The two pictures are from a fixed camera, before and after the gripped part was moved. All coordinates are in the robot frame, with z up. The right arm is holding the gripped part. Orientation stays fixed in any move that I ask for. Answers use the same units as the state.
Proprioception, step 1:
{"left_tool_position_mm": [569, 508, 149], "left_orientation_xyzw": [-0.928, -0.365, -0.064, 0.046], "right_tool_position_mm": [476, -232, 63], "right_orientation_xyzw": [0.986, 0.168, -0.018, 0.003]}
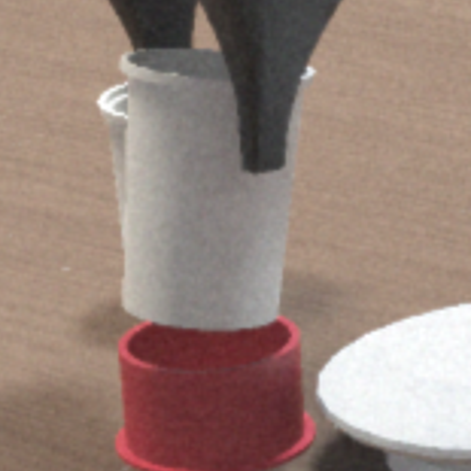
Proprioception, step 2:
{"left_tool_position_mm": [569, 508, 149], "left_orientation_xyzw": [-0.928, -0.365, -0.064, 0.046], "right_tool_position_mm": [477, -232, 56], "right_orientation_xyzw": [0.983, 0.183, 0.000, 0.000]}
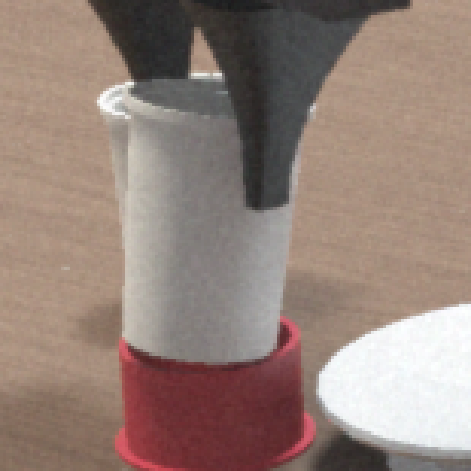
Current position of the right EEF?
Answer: [477, -232, 56]
